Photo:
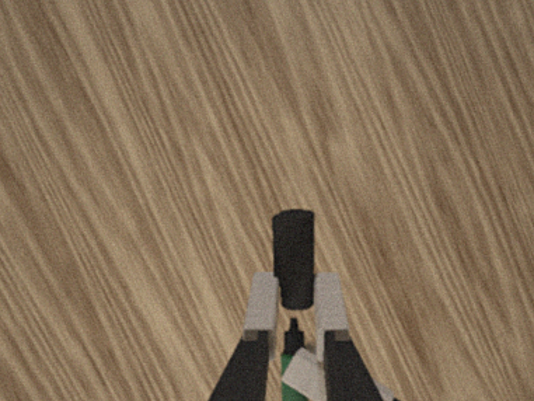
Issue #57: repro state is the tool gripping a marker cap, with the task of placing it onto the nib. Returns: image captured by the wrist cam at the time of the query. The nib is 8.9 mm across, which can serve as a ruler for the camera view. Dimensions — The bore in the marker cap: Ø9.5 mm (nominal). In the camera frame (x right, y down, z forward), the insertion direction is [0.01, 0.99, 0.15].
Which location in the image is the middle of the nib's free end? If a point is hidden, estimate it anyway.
(293, 318)
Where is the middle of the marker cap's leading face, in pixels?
(297, 303)
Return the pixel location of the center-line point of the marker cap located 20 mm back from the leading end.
(297, 255)
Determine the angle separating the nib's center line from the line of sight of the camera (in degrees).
79
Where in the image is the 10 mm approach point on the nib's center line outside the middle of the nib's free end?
(293, 293)
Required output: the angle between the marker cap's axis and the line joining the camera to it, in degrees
65
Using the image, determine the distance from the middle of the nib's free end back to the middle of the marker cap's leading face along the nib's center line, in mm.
5.7
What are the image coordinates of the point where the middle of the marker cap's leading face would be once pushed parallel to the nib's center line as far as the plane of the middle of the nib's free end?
(297, 318)
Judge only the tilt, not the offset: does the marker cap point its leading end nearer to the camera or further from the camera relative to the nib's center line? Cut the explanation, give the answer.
Further
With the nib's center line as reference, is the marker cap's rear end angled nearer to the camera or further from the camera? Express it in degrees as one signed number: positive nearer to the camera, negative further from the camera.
16
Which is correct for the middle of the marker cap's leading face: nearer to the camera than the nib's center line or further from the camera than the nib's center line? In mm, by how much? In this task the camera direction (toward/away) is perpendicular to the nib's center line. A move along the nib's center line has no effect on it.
Hard to tell from this view: probably between 8.0 mm nearer and 4.0 mm further. A closer look or another angle would help.
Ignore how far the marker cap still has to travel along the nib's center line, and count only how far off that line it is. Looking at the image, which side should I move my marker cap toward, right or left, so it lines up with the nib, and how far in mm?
Left, 1.5 mm
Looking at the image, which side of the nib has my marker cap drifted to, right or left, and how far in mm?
Right, 1.5 mm
